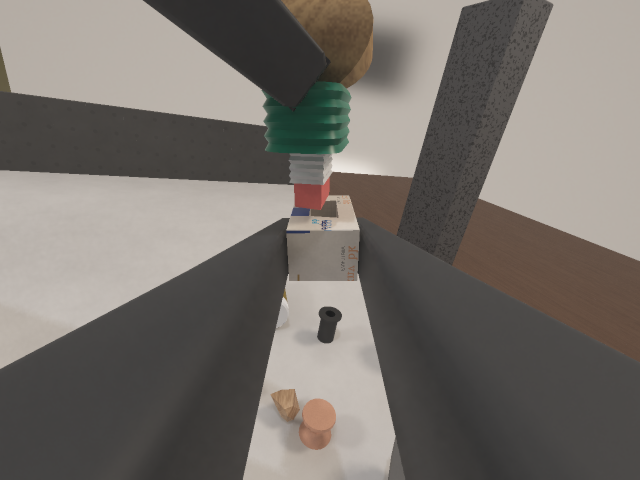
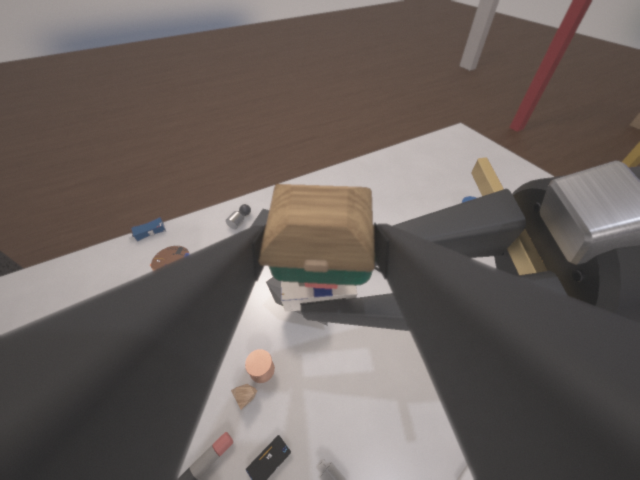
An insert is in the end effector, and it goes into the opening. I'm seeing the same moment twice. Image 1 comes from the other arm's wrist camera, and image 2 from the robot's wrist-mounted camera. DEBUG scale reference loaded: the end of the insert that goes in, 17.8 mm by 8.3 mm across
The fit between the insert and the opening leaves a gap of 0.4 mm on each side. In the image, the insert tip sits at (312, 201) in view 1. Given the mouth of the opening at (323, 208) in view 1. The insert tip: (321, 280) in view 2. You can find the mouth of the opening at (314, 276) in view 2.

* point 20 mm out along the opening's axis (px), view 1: (323, 145)
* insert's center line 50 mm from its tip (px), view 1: (314, 7)
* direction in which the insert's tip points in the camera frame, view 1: [-0.02, 0.92, 0.39]
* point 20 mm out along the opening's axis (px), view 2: (313, 256)
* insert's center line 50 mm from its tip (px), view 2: (319, 211)
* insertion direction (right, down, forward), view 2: [0.01, 0.52, 0.85]
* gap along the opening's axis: 3.3 mm
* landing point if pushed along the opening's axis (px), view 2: (321, 282)
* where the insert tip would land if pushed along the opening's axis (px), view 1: (312, 211)
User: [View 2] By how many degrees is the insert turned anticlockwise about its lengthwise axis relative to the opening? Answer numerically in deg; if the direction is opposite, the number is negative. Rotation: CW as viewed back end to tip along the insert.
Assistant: -9
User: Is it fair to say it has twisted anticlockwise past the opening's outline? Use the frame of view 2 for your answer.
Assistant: No
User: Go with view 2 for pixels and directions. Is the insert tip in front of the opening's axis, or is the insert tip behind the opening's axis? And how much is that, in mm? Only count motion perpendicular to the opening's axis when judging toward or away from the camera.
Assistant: in front, 3.3 mm
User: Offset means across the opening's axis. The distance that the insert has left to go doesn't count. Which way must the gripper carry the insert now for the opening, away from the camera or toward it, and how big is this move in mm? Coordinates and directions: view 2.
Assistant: Away from the camera, 3.3 mm.
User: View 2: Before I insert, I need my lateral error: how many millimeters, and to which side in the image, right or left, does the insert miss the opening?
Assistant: 3.3 mm, right
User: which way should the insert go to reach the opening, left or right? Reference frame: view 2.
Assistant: left
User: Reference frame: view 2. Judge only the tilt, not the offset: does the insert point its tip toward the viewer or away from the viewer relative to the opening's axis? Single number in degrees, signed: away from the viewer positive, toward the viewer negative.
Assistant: -1
